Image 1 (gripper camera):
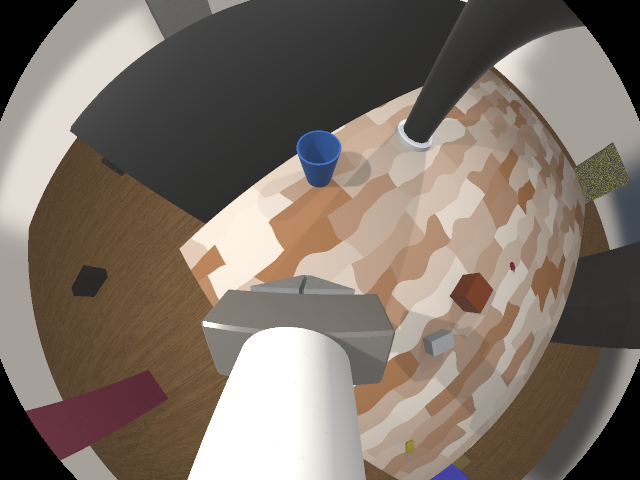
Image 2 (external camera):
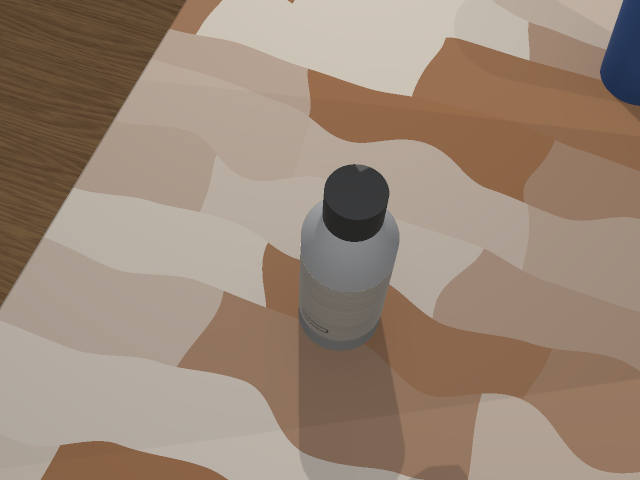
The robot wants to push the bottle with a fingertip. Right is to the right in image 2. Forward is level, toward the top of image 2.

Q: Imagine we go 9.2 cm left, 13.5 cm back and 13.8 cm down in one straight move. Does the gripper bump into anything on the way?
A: No
